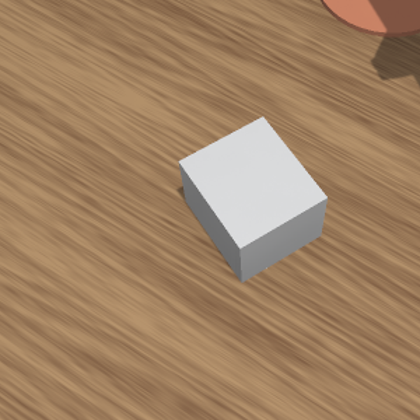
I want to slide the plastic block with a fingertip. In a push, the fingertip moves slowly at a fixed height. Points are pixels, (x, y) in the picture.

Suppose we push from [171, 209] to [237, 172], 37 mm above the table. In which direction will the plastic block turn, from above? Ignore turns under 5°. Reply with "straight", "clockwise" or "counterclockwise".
clockwise
